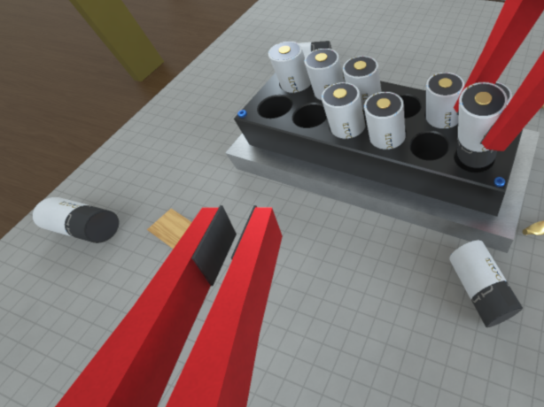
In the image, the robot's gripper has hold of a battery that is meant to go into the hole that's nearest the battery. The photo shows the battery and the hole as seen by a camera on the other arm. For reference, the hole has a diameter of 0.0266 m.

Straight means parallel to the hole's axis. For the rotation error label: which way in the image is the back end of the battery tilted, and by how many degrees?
Left, 2.0°

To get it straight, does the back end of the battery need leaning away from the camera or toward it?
Away from the camera

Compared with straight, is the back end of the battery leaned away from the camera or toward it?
Toward the camera

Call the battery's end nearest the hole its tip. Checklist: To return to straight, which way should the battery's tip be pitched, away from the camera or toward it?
The tip should be pitched 7.0° toward the camera.
